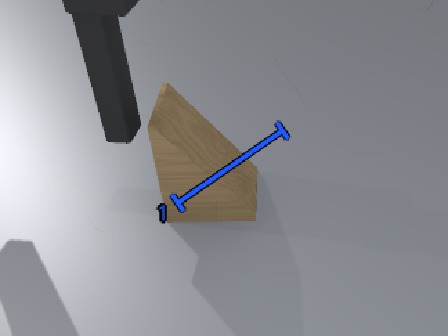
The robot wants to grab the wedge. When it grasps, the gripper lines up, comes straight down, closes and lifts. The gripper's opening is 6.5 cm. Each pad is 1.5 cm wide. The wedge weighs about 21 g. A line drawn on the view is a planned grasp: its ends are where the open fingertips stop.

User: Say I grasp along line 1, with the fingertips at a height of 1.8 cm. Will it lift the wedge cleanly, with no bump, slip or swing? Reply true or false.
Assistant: false
